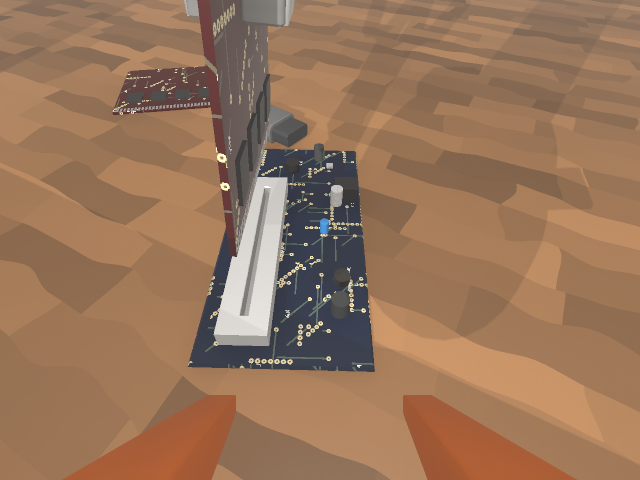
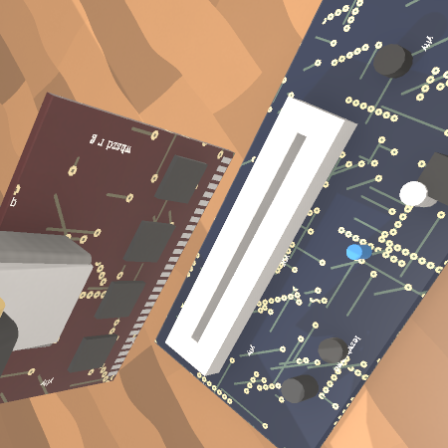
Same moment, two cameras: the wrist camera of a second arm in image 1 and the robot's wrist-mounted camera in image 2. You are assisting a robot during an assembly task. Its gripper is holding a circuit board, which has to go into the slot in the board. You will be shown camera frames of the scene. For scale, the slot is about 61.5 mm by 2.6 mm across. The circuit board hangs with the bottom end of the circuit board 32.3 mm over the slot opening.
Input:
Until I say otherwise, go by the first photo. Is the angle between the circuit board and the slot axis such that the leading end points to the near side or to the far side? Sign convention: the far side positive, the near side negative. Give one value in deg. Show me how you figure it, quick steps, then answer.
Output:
If it were straight, the circuit board would be seen about 52° from end-on
It's seen about 56° from end-on
Its tail end leans 56 - 52 = 4° to the far side, so its leading end points to the near side
=> -4

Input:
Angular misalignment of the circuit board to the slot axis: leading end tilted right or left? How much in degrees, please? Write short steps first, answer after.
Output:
Leading end at [253, 181]
30 mm back along its center line: [248, 73]
If it were straight, that would be at [237, 77]
The difference has a component of 11.8 px right
At about 4.42 px/mm, that's 11.8 / 4.42 = 2.7 mm
Its tail end leans asin(2.7 / 30) = 5° that way, so its leading end points left
=> left, 5°

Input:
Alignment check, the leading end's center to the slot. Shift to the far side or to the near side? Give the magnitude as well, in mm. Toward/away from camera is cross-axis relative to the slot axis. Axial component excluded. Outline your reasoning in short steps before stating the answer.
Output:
The first photo: leading end at [253, 181], slot at [257, 240]
The second photo: leading end at [167, 273], slot at [243, 245]
Let g be the gap along the axis, d the offset away from the first photo's camera, and s the offset to the right in the first photo
s ≈ 1.9 mm
In the first photo it looks 17.1 mm out along the axis: 0.67 g + 0.74 d - 0.01 s = 17.1
In the second photo it looks 6.3 mm across the axis (down is positive): -0.96 d + 0.27 s = 6.3
Solving: g = 32.2 mm, d = -6.0 mm
=> far side, 6.0 mm

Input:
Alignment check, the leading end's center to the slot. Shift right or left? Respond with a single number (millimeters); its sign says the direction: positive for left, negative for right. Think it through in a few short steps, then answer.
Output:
Leading end at [253, 181], slot at [257, 240]
Gap along the axis ≈ 32.3 mm
Pushed straight in, it lands at [264, 252]
Its miss has a component of 5.2 px right
Scale that way ≈ 2.78 px/mm
Offset = 5.2 / 2.78 = 1.9 mm
=> 1.9

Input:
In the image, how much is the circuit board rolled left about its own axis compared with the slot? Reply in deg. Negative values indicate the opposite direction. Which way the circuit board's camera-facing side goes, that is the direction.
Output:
0
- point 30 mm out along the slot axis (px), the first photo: [246, 176]
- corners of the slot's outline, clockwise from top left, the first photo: [264, 187], [270, 187], [248, 315], [239, 314]
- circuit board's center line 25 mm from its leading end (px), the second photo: [100, 273]
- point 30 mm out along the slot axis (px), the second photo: [173, 245]
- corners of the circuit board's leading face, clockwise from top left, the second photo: [227, 154], [233, 157], [115, 377], [110, 373]
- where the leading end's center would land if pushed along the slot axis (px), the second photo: [244, 269]
